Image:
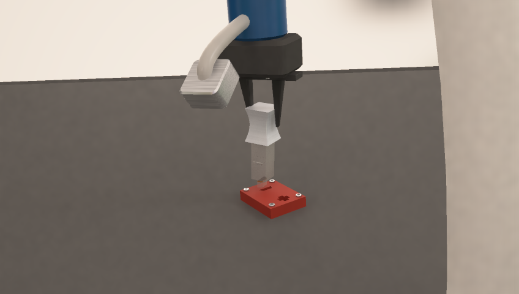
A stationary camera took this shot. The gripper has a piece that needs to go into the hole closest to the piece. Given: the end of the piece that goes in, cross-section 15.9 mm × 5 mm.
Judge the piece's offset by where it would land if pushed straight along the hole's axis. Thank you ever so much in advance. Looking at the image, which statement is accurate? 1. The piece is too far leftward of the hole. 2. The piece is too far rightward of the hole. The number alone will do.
1
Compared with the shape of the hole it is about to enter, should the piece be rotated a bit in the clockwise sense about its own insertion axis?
Yes
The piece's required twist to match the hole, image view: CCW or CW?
CW
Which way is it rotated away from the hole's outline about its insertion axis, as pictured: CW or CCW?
CCW
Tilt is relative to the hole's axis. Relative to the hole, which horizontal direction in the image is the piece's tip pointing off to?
Left
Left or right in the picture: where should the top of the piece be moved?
Left
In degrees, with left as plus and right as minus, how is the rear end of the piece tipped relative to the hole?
-4°
